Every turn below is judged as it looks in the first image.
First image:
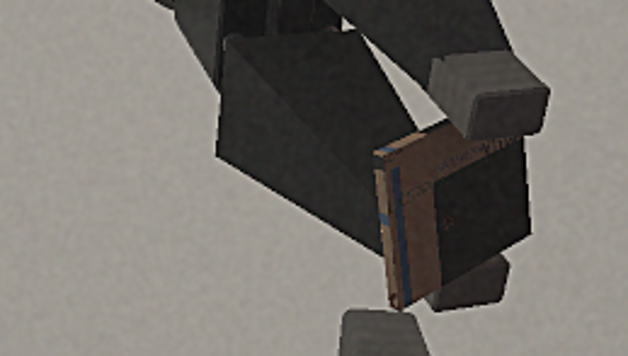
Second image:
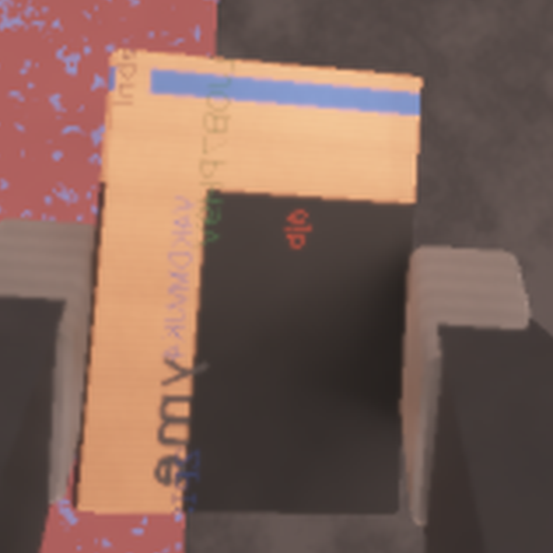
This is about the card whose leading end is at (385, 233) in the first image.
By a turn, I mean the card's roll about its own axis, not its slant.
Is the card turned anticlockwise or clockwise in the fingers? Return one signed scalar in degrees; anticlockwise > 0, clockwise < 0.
17.9
